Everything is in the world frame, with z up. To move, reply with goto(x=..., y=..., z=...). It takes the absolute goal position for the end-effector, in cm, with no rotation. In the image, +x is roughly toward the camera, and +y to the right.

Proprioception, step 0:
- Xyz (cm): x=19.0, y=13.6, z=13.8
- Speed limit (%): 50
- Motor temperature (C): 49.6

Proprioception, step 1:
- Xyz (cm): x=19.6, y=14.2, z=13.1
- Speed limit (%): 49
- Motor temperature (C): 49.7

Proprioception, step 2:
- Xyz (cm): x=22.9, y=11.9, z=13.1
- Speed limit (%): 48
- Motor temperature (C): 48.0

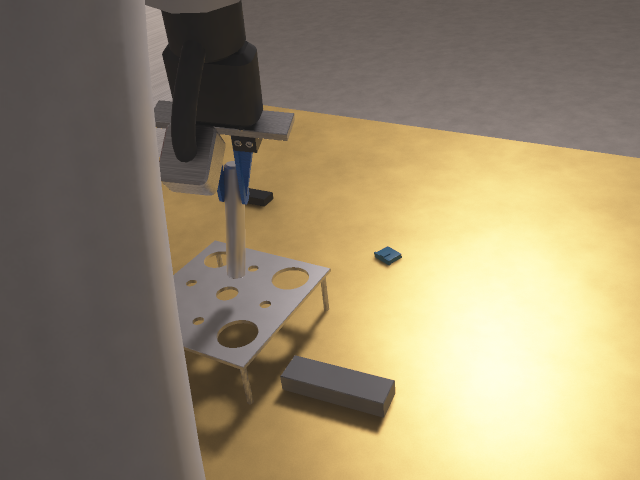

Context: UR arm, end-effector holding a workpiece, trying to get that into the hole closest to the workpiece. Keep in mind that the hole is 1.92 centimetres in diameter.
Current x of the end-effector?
22.9 cm

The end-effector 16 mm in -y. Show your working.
Now at x=22.9, y=11.9, z=13.1
Move by x=0.0, y=-1.6, z=0.0
x: 22.9 + 0.0 = 22.9
y: 11.9 - 1.6 = 10.3
z: 13.1 + 0.0 = 13.1
=> goto(x=22.9, y=10.3, z=13.1)

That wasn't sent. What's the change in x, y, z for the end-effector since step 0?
x=3.9, y=-1.7, z=-0.7
